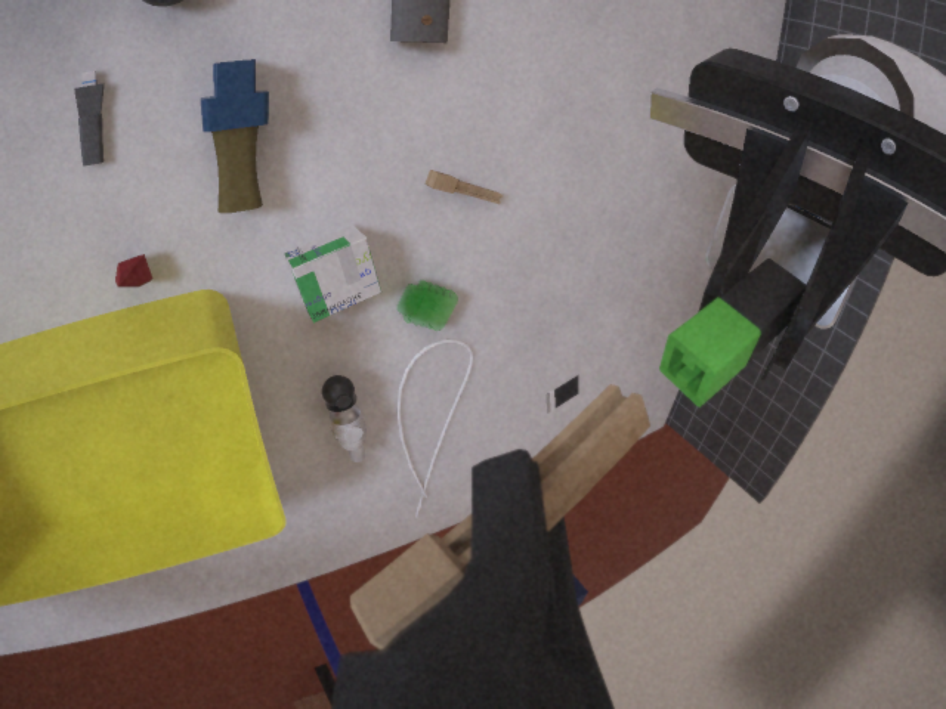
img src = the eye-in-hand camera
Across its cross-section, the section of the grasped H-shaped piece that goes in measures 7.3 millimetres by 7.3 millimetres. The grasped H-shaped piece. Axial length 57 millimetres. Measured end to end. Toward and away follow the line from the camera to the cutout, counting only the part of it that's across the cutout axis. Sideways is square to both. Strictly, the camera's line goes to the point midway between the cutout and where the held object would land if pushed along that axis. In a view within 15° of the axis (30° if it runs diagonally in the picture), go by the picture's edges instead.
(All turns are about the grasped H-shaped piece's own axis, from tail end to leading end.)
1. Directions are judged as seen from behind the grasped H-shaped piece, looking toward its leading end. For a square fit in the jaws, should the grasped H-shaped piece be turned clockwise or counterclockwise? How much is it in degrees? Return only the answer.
Clockwise, 1.2 degrees

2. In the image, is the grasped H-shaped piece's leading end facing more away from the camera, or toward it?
Away
